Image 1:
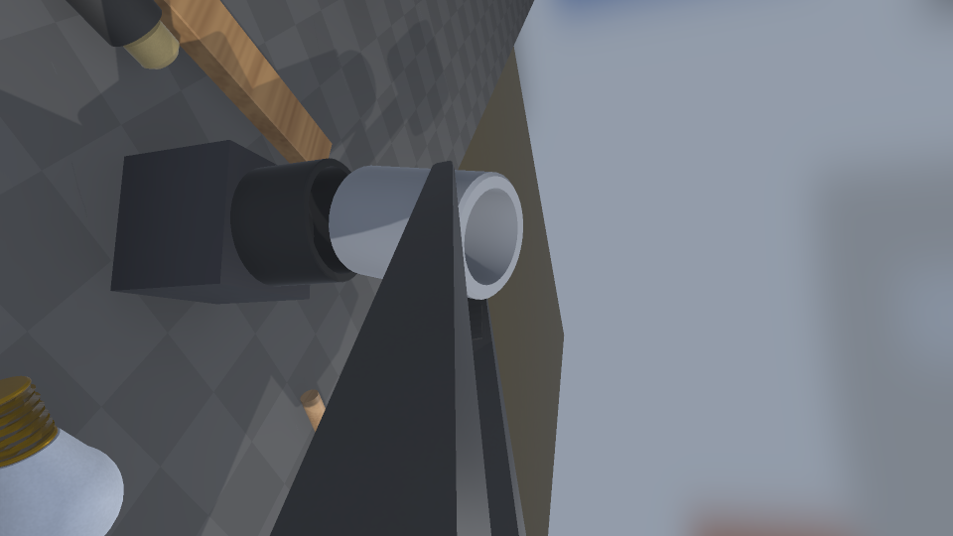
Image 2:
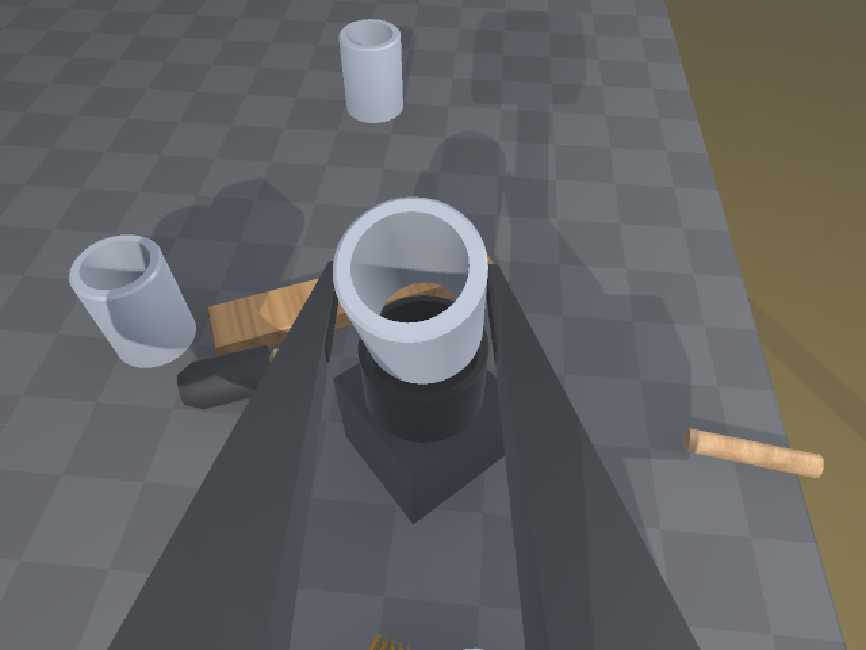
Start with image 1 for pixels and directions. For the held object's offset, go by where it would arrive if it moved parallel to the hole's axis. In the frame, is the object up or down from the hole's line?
It's down from the line in the frame.

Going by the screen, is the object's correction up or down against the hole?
The correction is up on the screen.

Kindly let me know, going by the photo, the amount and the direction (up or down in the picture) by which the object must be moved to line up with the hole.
Up, 1.2 mm

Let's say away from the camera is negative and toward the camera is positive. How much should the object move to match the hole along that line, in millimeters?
-1.7 mm

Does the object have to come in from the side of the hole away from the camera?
No

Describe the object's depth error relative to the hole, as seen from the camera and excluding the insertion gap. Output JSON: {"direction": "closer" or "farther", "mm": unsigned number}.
{"direction": "closer", "mm": 1.7}

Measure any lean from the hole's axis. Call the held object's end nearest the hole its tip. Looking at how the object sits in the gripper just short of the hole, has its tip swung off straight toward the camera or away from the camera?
Its tip has swung 19.2° away from the camera.

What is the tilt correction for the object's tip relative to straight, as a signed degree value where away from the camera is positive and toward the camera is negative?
-19.2°

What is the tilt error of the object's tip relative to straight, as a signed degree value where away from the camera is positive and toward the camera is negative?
+19.2°

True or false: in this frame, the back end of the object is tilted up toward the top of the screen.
False

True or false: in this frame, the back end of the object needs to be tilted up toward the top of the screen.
True
